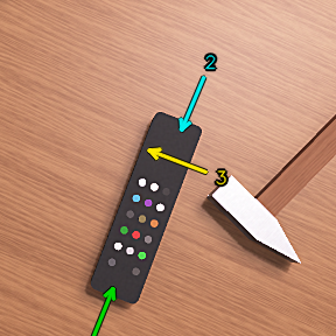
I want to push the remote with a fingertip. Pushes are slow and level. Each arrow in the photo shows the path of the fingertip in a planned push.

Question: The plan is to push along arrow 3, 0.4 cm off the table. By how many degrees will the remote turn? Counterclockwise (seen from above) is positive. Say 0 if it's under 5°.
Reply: 27
